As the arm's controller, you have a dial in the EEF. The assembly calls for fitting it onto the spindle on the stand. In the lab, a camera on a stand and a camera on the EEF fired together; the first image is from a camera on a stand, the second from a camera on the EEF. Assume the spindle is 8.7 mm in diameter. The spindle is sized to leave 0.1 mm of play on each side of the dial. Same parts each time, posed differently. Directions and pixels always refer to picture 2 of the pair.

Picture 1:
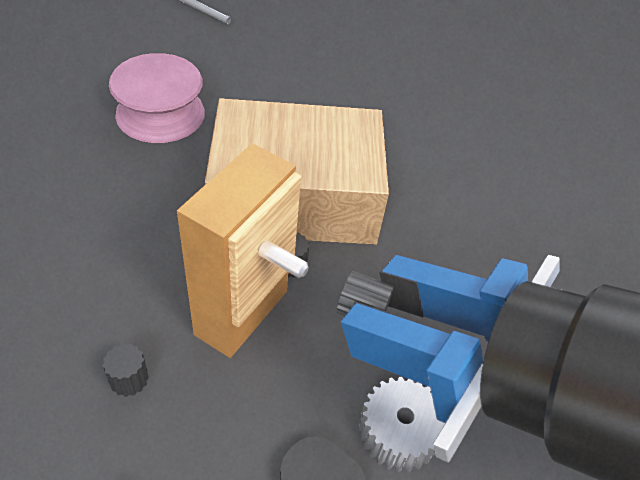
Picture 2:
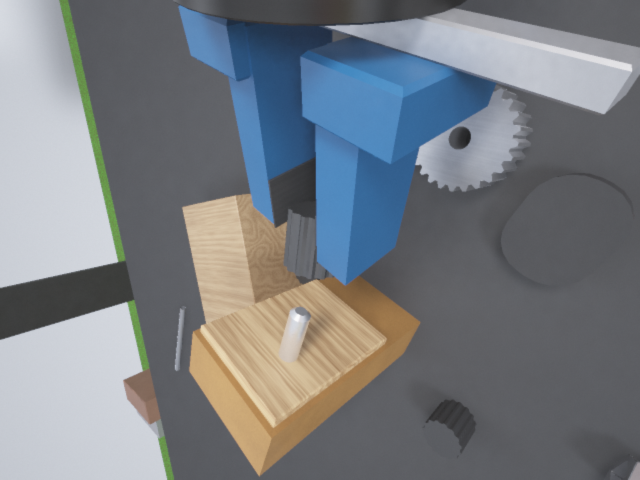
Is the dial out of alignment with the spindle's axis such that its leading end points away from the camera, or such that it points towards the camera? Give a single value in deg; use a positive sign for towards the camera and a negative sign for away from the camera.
6
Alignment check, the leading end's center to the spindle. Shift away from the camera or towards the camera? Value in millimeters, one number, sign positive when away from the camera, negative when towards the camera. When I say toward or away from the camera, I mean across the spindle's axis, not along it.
-1.1
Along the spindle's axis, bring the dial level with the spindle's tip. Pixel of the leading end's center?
(299, 308)

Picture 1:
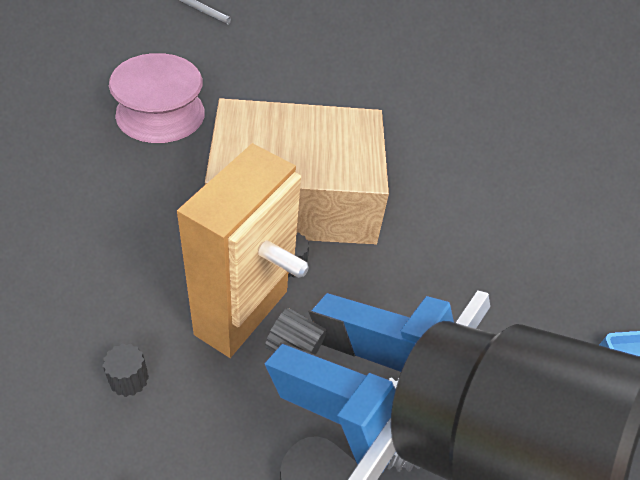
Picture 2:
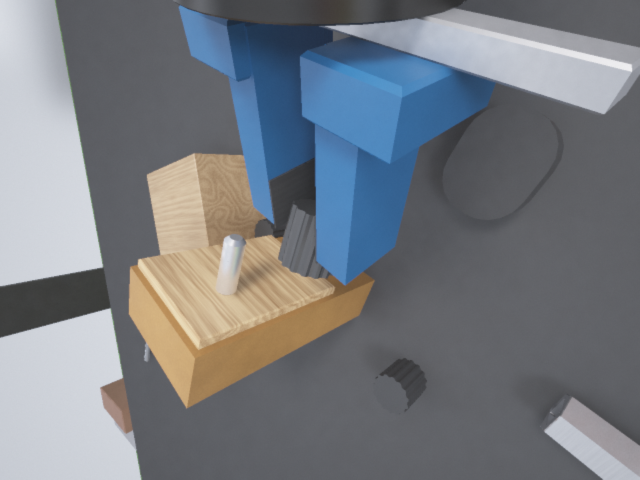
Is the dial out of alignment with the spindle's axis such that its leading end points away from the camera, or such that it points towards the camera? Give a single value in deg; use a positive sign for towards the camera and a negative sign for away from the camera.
5
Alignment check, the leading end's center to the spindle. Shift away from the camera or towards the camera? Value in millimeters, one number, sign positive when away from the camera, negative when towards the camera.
11.5
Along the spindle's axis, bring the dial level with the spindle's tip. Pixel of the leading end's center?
(304, 269)

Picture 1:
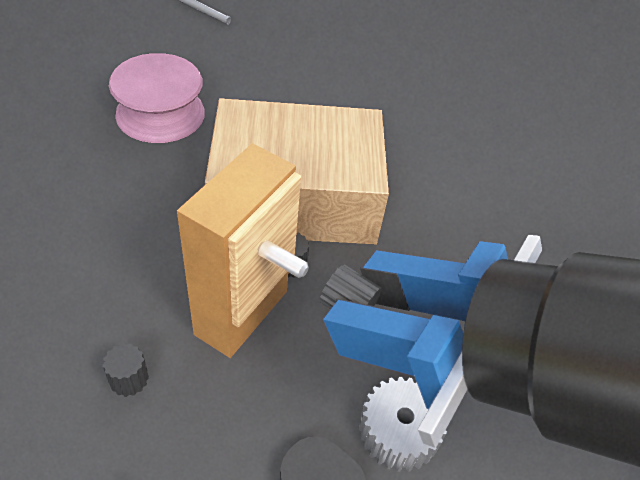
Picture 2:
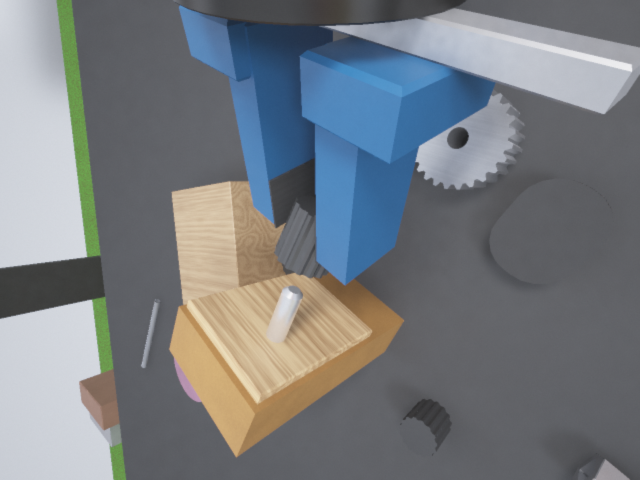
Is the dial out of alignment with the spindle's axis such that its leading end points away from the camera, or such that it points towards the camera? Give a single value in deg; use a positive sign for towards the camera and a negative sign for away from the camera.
1
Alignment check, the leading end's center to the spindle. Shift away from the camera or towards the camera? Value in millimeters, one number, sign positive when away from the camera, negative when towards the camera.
2.4
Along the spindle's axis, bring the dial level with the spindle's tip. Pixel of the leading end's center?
(289, 291)

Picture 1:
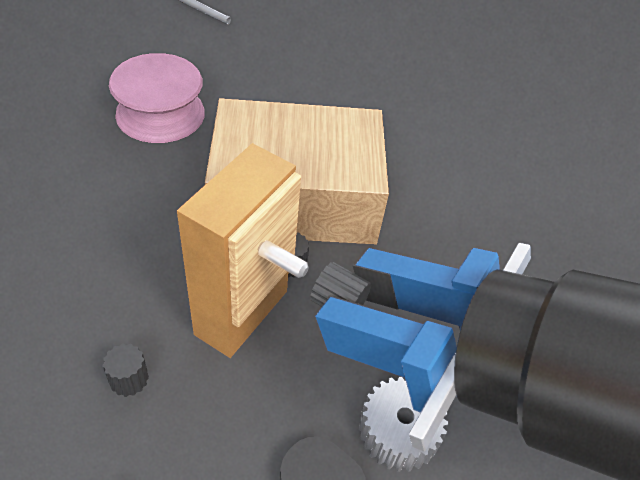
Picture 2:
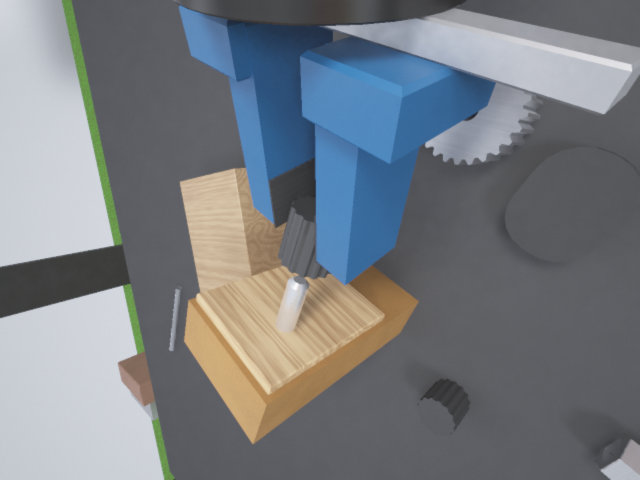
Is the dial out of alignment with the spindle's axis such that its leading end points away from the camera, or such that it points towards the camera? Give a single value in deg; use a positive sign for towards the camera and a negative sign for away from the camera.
0
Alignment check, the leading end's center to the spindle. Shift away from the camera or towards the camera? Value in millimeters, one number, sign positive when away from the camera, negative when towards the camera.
0.0
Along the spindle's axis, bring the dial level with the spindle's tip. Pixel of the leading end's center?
(299, 279)

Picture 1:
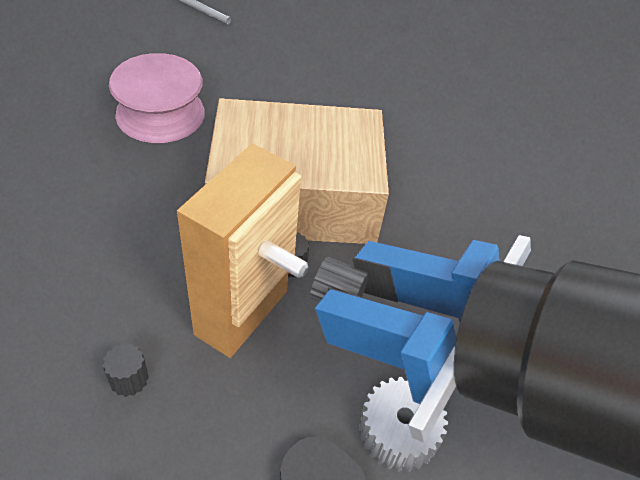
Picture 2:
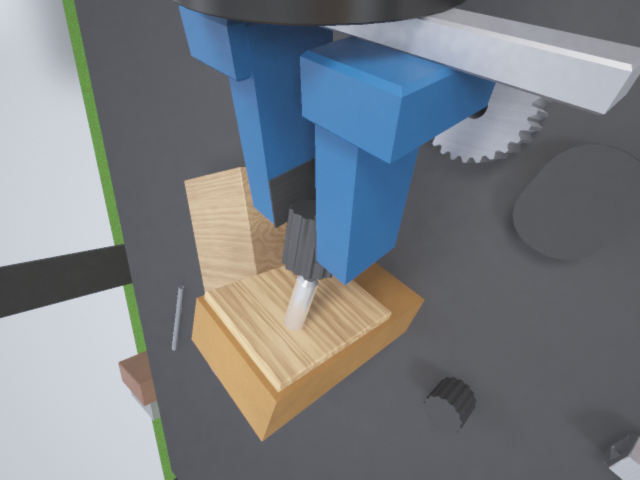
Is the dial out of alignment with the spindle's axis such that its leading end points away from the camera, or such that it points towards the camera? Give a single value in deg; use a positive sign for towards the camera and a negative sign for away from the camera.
5
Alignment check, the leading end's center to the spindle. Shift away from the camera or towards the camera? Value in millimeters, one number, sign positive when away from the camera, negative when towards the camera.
2.5
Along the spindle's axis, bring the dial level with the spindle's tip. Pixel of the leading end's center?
(305, 280)

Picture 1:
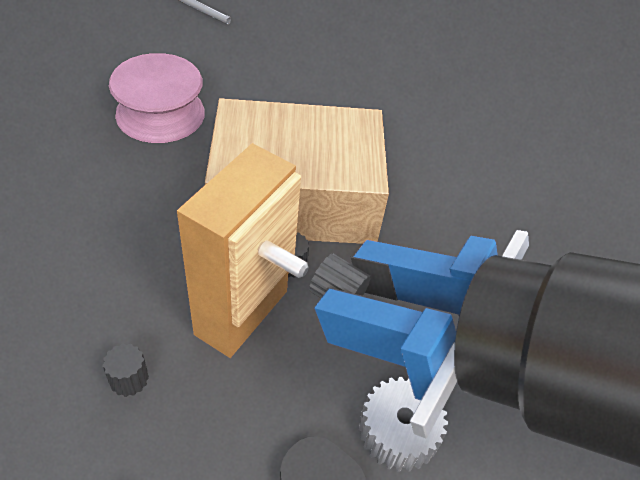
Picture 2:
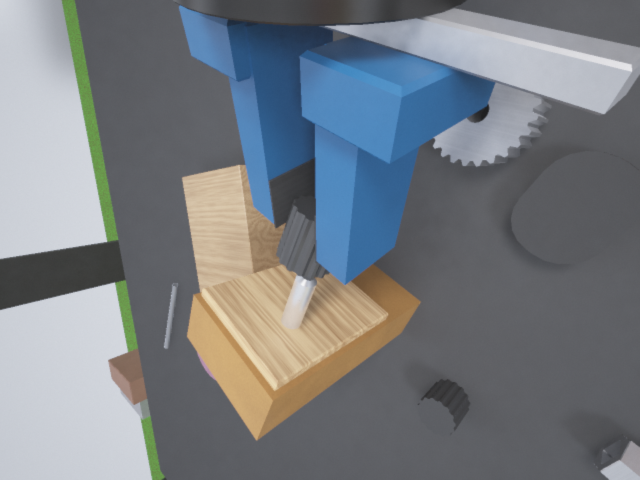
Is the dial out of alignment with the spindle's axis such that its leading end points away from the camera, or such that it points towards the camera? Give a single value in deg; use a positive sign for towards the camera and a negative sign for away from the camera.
1
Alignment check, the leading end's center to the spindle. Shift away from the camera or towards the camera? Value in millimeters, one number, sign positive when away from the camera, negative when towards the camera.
1.5
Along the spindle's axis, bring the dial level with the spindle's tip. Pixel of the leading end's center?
(298, 275)
